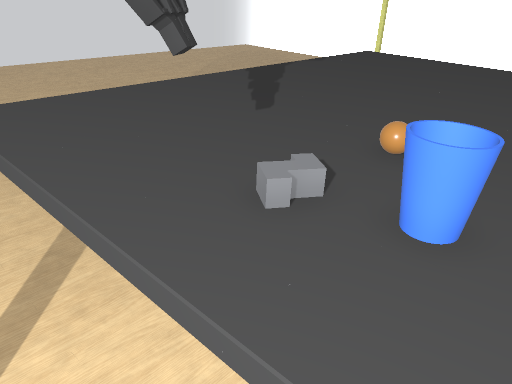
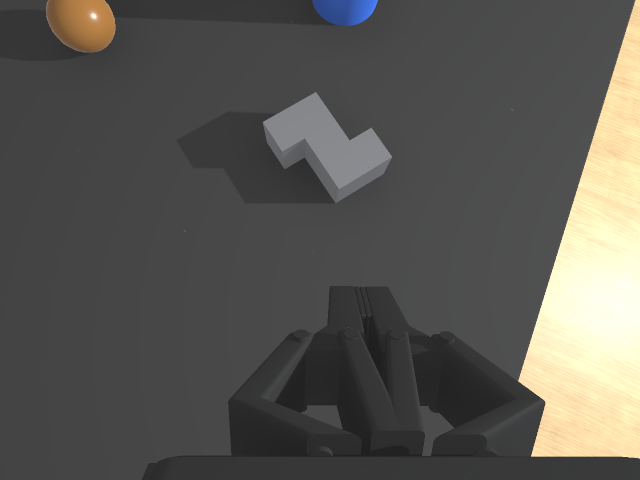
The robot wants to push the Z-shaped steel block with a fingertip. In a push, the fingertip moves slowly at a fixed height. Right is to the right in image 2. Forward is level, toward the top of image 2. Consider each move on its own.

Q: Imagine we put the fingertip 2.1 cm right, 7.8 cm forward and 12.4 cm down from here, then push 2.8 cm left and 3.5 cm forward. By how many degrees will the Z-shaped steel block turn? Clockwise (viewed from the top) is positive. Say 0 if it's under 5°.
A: 23

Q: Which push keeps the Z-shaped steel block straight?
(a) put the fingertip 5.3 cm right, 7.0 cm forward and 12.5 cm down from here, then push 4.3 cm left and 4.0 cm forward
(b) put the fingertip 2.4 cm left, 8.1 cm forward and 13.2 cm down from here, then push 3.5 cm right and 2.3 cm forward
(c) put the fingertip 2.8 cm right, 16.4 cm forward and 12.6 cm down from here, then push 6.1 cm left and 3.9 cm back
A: (a)
